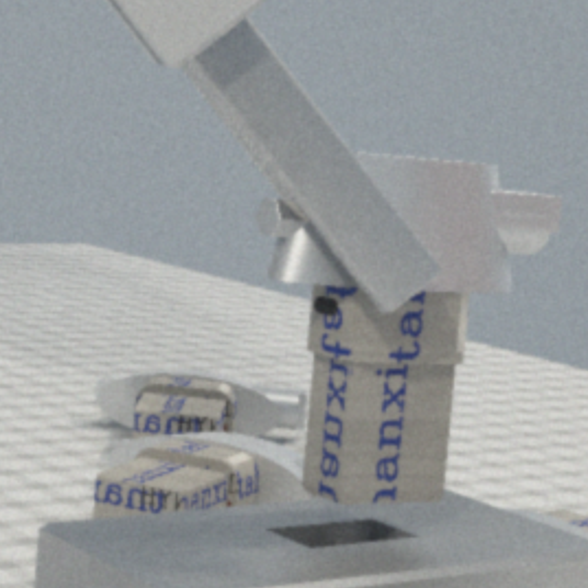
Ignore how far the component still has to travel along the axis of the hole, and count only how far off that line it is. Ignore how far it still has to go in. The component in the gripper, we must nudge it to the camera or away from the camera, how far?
To the camera, 4 mm.

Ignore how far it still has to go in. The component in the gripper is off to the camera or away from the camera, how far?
Away from the camera, 4 mm.

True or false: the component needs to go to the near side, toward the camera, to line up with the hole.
True

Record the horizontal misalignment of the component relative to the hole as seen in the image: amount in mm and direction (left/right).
5 mm right

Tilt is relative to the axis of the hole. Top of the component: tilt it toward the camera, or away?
Toward

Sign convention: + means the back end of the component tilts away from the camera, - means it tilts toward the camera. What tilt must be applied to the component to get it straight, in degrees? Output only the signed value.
-3

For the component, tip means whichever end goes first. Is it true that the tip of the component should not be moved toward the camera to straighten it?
Yes
